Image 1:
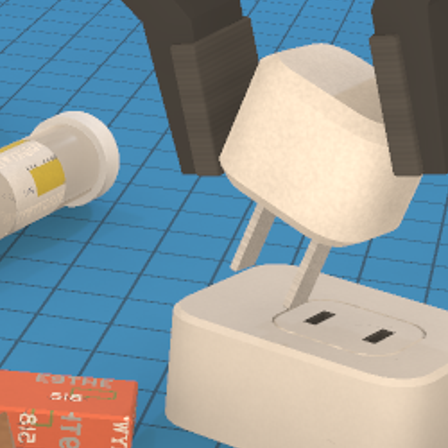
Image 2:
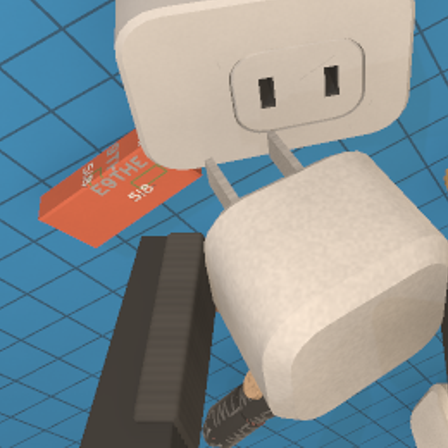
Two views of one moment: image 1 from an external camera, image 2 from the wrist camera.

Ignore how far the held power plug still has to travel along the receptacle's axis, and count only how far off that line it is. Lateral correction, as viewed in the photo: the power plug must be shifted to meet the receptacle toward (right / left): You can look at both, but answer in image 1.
Right
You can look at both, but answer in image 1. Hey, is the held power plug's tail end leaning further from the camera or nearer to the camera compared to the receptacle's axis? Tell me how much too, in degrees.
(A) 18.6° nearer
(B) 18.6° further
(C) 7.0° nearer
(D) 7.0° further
C
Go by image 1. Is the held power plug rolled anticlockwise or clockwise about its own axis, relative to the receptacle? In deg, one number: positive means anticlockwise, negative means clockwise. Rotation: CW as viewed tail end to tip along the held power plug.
-0.5
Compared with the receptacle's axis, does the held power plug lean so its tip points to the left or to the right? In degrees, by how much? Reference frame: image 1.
left, 16.8°
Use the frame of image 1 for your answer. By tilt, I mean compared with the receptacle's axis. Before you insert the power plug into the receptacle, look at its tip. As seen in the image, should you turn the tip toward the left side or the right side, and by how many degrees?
The right side, 16.8 degrees
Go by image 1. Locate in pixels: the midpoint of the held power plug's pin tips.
(267, 286)
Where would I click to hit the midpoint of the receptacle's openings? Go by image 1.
(349, 327)
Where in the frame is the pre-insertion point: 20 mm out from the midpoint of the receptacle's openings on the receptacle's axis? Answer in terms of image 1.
(359, 224)
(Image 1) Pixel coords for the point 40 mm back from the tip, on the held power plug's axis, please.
(349, 100)
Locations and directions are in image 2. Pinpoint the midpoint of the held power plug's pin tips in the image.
(240, 155)
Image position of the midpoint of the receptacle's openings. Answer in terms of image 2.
(299, 87)
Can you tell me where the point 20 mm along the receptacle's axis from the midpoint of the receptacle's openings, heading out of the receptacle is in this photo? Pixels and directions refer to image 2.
(324, 164)
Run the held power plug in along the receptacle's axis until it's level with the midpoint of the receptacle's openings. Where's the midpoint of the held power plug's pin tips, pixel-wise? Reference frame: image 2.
(236, 131)
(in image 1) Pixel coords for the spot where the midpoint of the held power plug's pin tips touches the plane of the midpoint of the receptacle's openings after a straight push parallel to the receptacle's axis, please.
(264, 319)
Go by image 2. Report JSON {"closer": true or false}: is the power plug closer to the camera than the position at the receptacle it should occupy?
{"closer": false}
